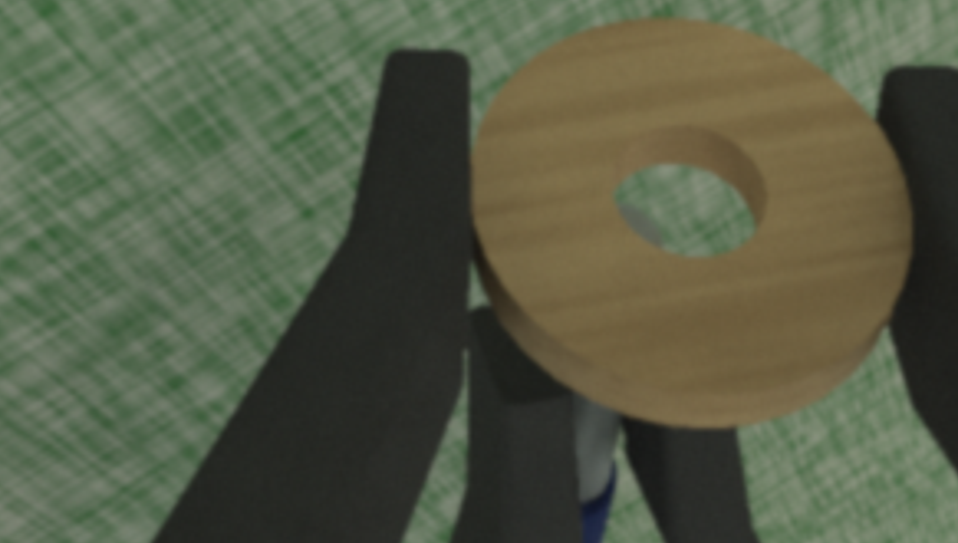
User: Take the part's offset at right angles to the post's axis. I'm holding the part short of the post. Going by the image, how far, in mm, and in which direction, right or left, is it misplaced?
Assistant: 4.7 mm, right

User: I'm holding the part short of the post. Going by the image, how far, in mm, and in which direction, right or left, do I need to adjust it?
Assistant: 4.7 mm, left

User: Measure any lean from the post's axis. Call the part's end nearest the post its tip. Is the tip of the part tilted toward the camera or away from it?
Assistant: toward

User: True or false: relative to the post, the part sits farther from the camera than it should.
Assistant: False

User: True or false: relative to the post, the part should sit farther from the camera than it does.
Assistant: True
